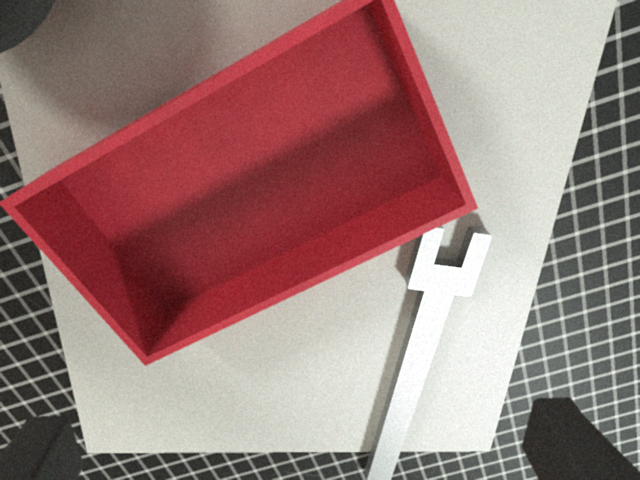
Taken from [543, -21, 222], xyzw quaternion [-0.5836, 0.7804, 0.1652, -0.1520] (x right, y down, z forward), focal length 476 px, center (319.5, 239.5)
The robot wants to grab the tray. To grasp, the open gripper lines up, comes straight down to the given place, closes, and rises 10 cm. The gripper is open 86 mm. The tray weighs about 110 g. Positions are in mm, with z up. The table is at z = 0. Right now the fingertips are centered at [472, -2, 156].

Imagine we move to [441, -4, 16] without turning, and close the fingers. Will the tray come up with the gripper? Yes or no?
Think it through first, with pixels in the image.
Open fingertips: [235, 247] and [412, 243]
Their height above the table: 16 mm
Way in: clear.
The fingers overlap it by 25 mm from their tips.
Width at the pads: 32 mm
Once gripped, the pads press on it head-on.
Weight: about 110 g
Center of mass: [250, 183], 50 mm horizontally from the middle of where it's gripped
The pads can hold that.
Answer: Yes

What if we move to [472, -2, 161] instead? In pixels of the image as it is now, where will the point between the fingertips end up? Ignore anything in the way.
[306, 455]

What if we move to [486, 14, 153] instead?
[207, 390]

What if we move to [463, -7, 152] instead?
[346, 440]

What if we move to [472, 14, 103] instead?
[252, 300]
